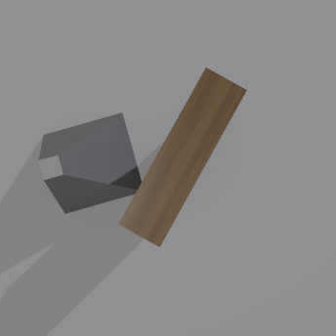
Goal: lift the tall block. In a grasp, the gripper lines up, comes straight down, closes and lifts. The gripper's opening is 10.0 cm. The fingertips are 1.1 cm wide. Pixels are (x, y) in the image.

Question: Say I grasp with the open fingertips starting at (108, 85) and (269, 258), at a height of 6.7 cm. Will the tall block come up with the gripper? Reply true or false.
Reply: true
